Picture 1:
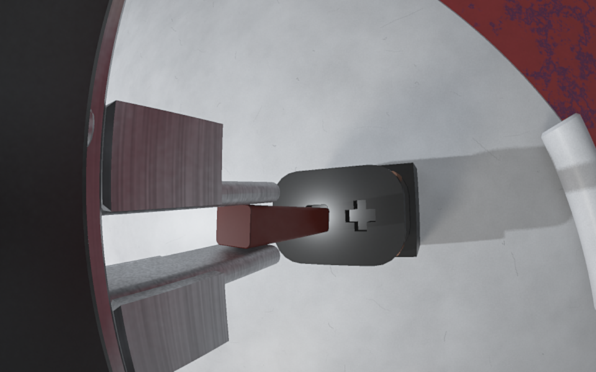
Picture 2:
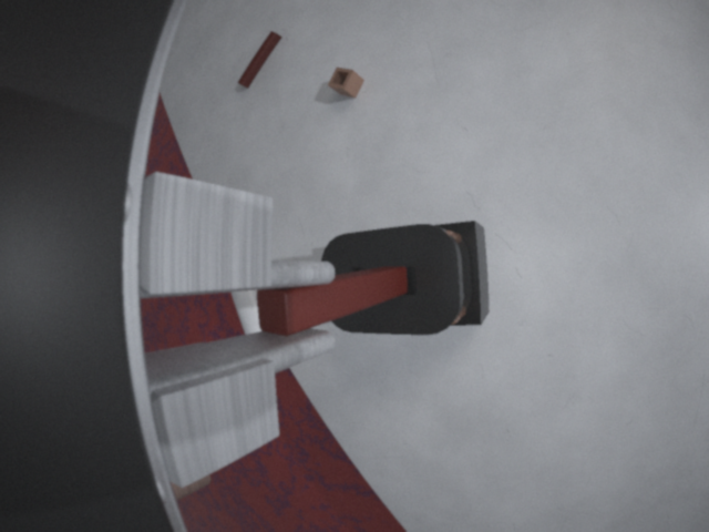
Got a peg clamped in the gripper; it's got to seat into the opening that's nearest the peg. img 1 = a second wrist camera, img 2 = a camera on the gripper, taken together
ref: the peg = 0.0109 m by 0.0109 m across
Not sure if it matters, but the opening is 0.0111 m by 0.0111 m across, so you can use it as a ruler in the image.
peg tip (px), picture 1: (317, 219)
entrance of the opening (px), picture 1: (316, 217)
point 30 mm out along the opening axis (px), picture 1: (285, 222)
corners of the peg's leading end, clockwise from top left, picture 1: (307, 207), (329, 207), (328, 232), (306, 230)
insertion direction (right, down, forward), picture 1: [0.45, 0.03, 0.89]
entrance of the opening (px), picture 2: (402, 281)
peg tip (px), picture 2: (394, 280)
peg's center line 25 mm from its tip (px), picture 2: (361, 288)
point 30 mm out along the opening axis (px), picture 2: (368, 288)
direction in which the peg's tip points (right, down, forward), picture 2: [0.55, -0.08, 0.83]
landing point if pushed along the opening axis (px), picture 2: (397, 279)
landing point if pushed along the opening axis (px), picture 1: (320, 218)

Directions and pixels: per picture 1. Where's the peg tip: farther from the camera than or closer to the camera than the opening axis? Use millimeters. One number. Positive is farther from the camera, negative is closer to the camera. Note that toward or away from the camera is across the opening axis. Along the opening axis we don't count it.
-1.8

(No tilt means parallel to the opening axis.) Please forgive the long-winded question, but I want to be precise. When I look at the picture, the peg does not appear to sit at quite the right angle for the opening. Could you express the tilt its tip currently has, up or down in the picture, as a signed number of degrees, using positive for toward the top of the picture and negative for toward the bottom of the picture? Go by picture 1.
-2°

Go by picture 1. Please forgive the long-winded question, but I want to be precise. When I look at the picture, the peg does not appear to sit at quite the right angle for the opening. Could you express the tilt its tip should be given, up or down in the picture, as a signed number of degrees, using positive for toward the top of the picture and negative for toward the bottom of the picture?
+2°

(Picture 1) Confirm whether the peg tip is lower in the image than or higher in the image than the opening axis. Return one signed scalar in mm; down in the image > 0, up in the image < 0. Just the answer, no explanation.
1.2

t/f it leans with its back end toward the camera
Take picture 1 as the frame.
true

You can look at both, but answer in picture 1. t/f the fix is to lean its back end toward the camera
false
